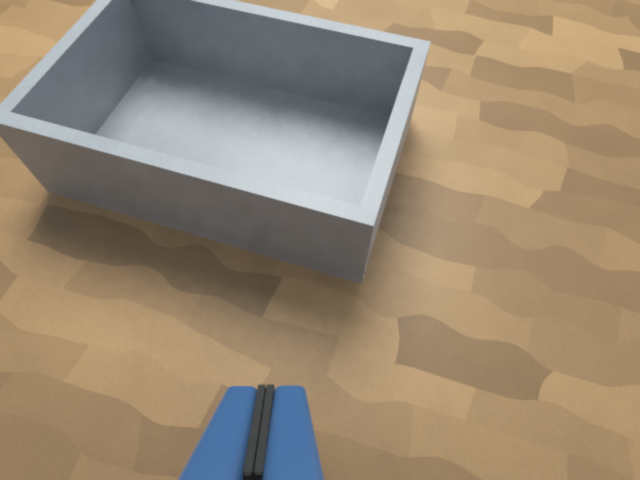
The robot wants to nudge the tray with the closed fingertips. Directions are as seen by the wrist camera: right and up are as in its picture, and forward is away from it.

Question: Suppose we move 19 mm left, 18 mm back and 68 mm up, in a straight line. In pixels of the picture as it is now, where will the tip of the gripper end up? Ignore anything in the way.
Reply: [142, 45]

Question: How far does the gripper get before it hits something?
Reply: All the way

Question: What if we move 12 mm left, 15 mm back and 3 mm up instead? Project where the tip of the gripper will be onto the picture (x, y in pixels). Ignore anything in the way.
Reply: [188, 420]
